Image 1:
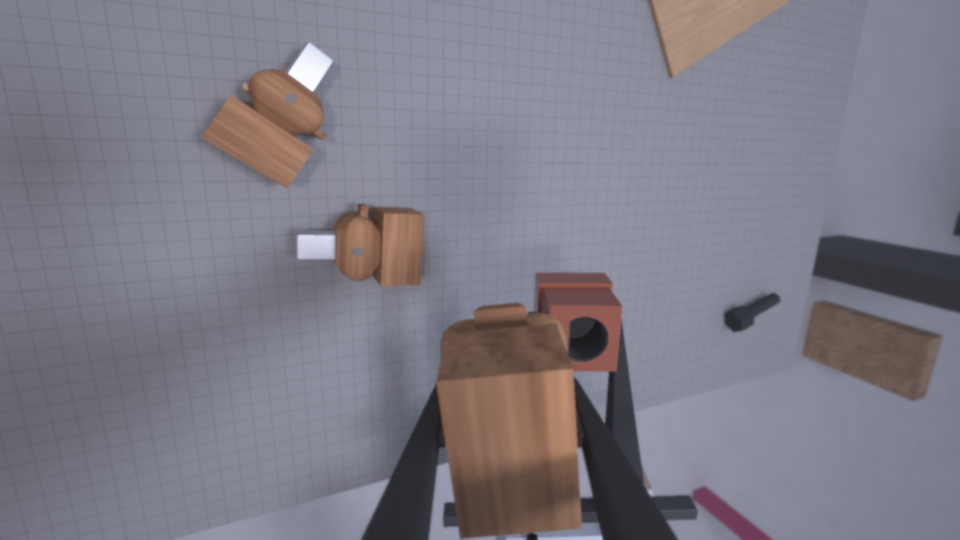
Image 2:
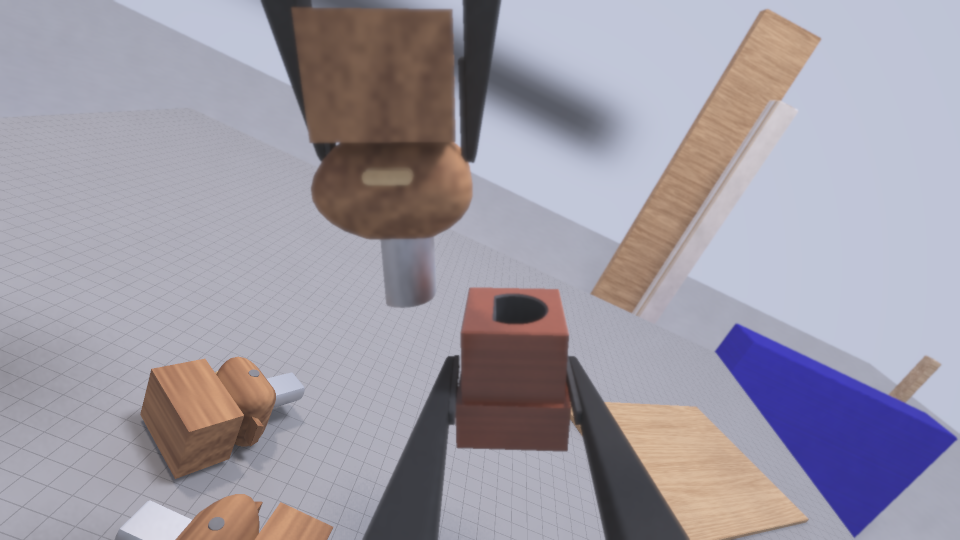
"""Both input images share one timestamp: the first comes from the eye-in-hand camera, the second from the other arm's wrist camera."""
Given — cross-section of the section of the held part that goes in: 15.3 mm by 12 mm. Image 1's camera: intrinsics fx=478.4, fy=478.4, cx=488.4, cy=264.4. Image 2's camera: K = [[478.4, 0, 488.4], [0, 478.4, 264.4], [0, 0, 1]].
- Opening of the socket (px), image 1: (583, 339)
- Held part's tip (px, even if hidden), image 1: (502, 331)
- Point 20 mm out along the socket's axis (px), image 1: (596, 368)
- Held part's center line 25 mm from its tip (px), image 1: (505, 368)
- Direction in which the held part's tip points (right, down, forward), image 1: [-0.01, -0.29, 0.96]
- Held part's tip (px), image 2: (406, 294)
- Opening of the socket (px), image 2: (514, 308)
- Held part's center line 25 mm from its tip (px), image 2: (400, 199)
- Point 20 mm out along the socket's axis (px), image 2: (516, 231)
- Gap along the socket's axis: 1.3 mm
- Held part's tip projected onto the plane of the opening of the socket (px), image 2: (406, 299)
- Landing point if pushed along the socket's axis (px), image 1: (502, 329)

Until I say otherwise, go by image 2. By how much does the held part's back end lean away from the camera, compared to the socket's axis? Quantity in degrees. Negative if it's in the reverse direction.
0

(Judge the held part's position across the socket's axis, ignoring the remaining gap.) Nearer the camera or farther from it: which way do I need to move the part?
Nearer the camera.

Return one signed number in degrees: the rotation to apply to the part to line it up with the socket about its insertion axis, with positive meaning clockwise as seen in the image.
6

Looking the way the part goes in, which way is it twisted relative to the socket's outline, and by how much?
Counterclockwise, 6°

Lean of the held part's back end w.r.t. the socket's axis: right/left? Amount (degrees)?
0°

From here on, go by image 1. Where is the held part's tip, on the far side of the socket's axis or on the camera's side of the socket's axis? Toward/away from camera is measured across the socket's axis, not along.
Camera's side

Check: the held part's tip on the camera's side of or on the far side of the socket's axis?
Camera's side

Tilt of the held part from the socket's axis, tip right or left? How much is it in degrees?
0°
